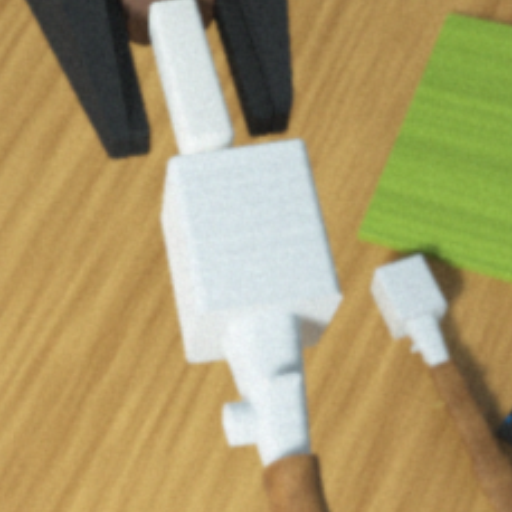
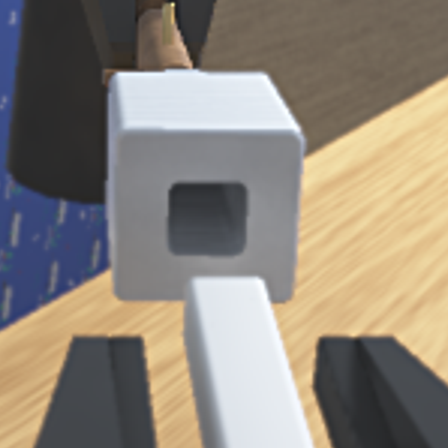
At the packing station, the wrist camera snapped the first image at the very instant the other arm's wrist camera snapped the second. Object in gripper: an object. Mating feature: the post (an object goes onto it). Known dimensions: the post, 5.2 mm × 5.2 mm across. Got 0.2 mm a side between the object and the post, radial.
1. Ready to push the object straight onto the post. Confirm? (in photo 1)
Not yet. Tilt the object's back end 3° right and 8° towards the camera, pivoting on its leading end. Shift the object 1 mm left and 3 mm away from the camera. Then push it straight on.
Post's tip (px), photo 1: (210, 156)
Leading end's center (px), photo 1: (229, 180)
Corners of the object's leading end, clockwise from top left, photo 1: (168, 155), (306, 135), (283, 203), (160, 220)
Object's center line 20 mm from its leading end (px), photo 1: (268, 364)
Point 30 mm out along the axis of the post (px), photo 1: (279, 406)
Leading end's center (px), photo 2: (207, 219)
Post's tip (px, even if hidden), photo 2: (221, 304)
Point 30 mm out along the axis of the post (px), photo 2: (177, 120)
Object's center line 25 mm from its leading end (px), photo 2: (178, 120)
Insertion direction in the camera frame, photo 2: [0.00, 0.42, -0.91]
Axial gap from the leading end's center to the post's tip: 6 mm
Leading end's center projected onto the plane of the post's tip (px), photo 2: (218, 263)
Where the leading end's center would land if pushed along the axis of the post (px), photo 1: (216, 135)
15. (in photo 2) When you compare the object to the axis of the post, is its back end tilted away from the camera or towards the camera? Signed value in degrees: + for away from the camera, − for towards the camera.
8
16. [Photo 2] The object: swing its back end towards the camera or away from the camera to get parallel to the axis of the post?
Towards
